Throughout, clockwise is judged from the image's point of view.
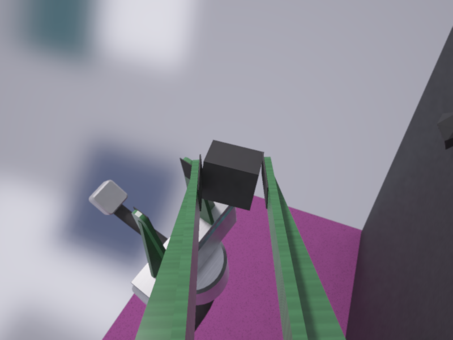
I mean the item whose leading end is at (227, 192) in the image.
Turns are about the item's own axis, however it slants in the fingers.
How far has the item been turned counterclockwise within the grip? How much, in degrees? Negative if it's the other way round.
-13
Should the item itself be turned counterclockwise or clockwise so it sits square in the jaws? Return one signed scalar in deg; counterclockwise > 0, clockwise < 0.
+13
